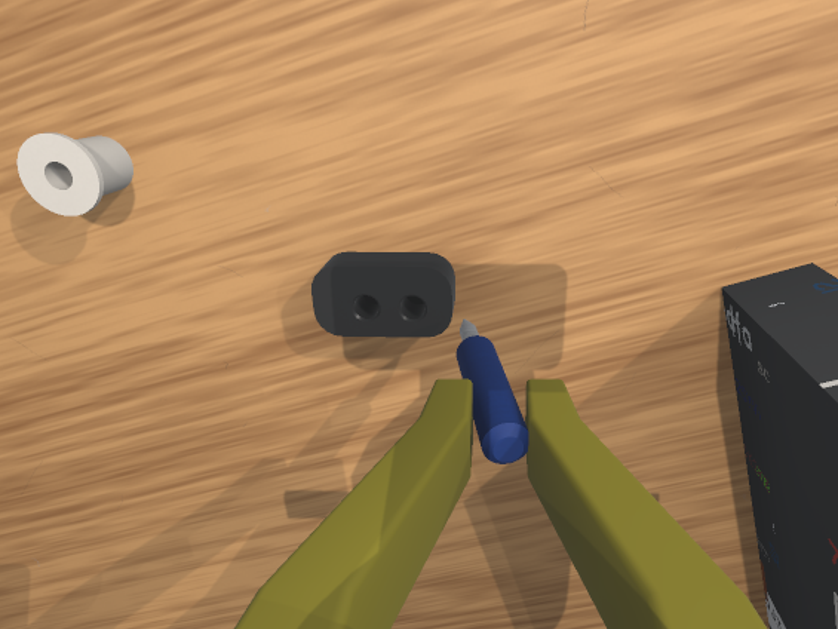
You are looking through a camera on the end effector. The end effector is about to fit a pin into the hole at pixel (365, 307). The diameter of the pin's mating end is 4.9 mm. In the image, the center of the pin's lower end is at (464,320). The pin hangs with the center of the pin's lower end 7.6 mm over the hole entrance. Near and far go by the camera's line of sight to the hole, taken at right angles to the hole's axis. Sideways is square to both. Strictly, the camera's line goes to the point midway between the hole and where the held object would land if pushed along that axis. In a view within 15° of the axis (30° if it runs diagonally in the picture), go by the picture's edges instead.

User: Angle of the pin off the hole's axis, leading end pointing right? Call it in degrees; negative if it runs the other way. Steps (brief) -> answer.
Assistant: Leading end at (464,320)
50 mm back along its center line: (495,412)
If it were straight, that would be at (452,407)
The difference has a component of 43.0 px right
At about 4.49 px/mm, that's 43.0 / 4.49 = 9.6 mm
Its tail end leans asin(9.6 / 50) = 11° that way, so its leading end points left
Final answer: -11
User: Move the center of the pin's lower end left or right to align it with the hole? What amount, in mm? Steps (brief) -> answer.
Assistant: Leading end at (464,320), hole at (365,307)
Gap along the axis ≈ 7.6 mm
Pushed straight in, it lands at (465,310)
Its miss has a component of 95.2 px right
Scale that way ≈ 3.29 px/mm
Offset = 95.2 / 3.29 = 28.9 mm
Final answer: 28.9 mm left
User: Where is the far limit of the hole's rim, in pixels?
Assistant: (362,318)
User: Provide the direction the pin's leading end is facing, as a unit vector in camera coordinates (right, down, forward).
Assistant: [-0.16, -0.47, 0.87]
